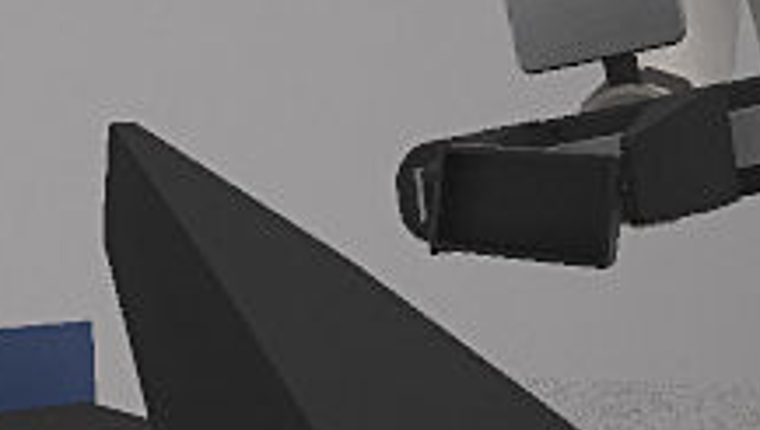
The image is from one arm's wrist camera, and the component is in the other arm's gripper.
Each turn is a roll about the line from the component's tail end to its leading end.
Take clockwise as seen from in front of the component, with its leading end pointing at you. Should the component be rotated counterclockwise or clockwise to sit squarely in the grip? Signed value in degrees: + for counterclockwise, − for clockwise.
13

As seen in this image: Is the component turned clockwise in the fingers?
Yes
